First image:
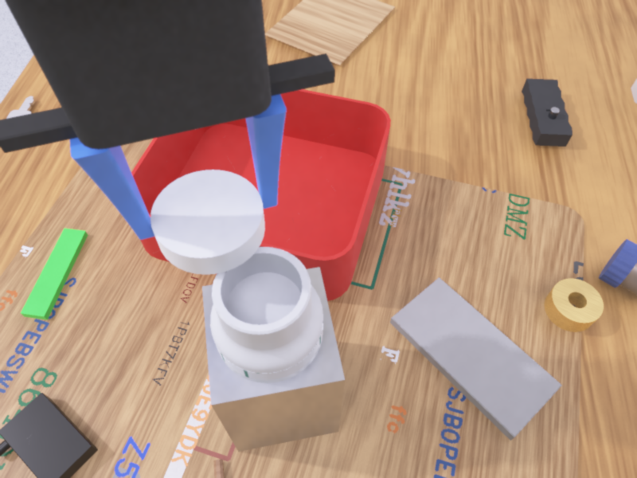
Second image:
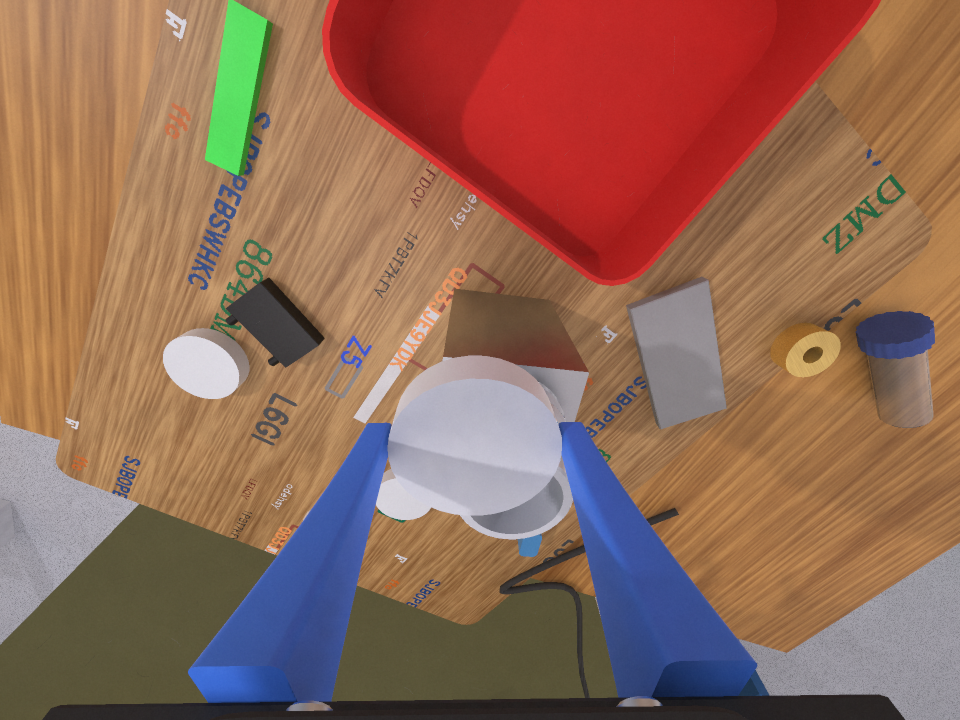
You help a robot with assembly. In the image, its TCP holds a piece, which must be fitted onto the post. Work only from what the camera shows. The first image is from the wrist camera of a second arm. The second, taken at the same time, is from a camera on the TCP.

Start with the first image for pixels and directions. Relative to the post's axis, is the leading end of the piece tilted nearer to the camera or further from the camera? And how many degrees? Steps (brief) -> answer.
Leading end at (211, 229)
10 mm back along its center line: (208, 214)
If it were straight, that would be at (207, 215)
The difference has a component of 0.2 px further from the camera
At about 1.94 px/mm, that's 0.2 / 1.94 = 0.1 mm
Its back end leans asin(0.1 / 10) = 1° that way, so its leading end points nearer to the camera
Answer: Nearer, 1°

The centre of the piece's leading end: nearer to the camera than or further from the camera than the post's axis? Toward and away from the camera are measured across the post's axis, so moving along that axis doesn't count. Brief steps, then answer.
The first image: leading end at (211, 229), post at (261, 287)
The second image: leading end at (474, 425), post at (514, 501)
Let g be the gap along the axis, d the offset away from the first image's camera, and s the offset to the right in the first image
s ≈ -13.8 mm
In the first image it looks 28.2 mm out along the axis: 0.49 g + 0.87 d + 0.06 s = 28.2
In the second image it looks -21.4 mm out along the axis: 0.75 g - 0.66 d + 0.1 s = -21.4
Solving: g = 1.8 mm, d = 32.4 mm
Answer: Further
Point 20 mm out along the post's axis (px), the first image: (256, 261)
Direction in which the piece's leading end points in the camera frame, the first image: [-0.02, 0.57, 0.82]
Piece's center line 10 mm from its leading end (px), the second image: (475, 447)
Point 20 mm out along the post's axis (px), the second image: (521, 556)
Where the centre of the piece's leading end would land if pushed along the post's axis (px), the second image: (474, 421)
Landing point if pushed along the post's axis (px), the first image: (212, 231)
